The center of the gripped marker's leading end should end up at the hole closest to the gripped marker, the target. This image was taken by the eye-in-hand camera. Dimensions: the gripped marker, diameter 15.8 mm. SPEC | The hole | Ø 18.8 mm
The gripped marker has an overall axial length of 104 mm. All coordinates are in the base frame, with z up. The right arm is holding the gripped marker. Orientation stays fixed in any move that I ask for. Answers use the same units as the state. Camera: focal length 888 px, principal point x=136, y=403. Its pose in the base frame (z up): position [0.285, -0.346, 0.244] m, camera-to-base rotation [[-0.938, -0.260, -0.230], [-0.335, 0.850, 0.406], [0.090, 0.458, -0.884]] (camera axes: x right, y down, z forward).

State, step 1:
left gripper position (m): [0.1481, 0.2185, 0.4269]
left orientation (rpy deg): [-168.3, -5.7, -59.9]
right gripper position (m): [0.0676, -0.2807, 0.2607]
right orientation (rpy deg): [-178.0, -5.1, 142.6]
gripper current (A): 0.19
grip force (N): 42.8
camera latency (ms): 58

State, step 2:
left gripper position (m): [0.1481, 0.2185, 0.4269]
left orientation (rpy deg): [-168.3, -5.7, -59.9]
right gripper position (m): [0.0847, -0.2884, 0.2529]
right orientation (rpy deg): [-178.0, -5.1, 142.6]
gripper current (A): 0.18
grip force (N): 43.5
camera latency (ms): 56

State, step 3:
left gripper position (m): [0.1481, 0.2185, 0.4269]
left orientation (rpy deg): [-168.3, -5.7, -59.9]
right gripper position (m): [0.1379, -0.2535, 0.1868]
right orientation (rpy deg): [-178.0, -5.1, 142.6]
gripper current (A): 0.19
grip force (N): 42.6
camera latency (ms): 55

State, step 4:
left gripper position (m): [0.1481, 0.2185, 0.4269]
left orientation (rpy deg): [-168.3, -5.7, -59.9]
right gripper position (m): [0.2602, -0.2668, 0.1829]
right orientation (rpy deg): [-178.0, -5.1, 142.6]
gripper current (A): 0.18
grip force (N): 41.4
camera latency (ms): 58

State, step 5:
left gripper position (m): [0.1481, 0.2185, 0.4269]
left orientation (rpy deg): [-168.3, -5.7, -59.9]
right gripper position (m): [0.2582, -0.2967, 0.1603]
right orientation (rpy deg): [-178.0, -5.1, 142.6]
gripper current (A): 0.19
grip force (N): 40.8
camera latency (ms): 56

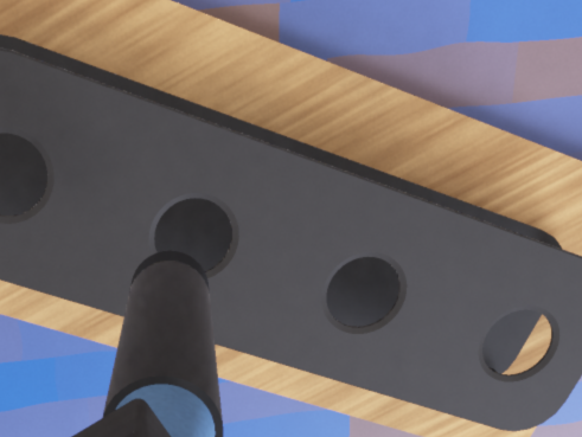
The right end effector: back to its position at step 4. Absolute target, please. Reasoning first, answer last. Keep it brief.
Now at [0.2582, -0.2967, 0.1603]
Move by [0.0020, 0.0299, 0.0226]
x: 0.2582 + 0.0020 = 0.2602
y: -0.2967 + 0.0299 = -0.2668
z: 0.1603 + 0.0226 = 0.1829
Answer: [0.2602, -0.2668, 0.1829]
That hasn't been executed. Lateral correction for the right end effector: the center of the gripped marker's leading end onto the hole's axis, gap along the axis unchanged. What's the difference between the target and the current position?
[-0.0093, -0.0034, 0.0000]
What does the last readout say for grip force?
40.8 N
